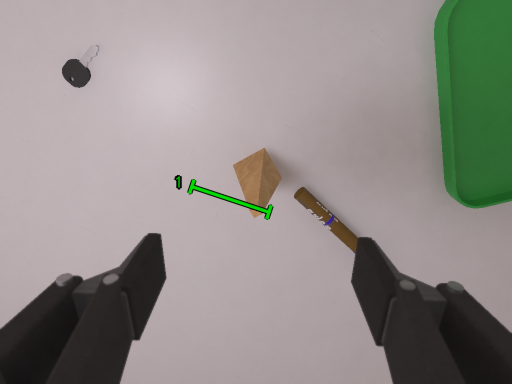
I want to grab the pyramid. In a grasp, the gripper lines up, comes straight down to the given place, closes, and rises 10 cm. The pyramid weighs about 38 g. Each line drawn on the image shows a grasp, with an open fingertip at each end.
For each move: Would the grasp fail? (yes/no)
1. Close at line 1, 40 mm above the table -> yes
